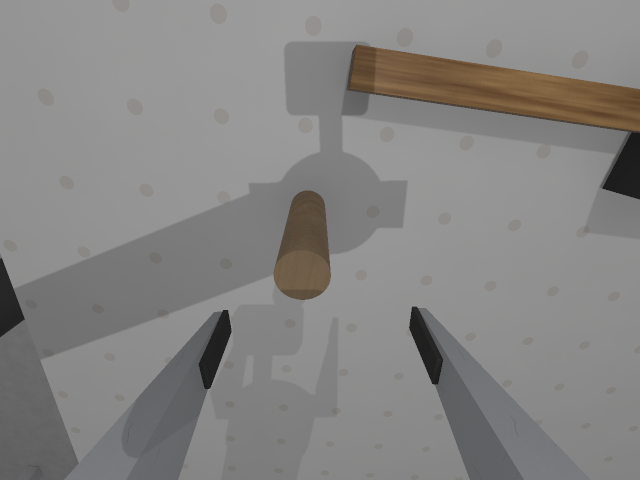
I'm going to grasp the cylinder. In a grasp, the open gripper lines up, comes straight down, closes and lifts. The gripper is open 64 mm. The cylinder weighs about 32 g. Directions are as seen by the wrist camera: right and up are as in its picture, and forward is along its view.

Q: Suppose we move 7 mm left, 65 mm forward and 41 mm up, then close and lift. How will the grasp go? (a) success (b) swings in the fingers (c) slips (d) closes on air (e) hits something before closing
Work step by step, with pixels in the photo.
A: Open fingertips: (251, 218) and (363, 217)
Their height above the table: 56 mm
Way in: clear.
The fingers overlap it by 45 mm from their tips.
Width at the pads: 21 mm
Once gripped, the pads press on it about 10° from head-on.
Weight: about 32 g
Center of mass: (305, 232), 11 mm horizontally from the middle of where it's gripped
The pads can hold that.
Answer: a
